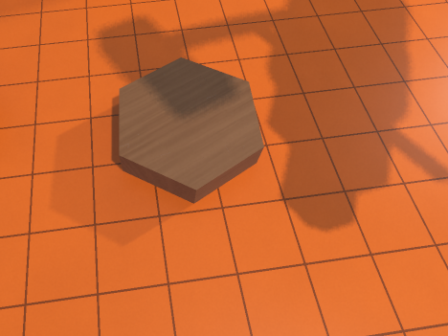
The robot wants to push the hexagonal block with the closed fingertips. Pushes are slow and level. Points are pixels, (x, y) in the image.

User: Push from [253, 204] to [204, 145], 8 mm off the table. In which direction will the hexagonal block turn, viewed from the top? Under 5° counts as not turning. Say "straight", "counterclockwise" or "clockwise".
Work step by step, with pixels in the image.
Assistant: In the image, it goes mostly up.
The center of mass is at [187, 125].
The push's line passes through the center of mass.
Pushing up, through the center of mass, slides it with almost no turn.
Answer: straight
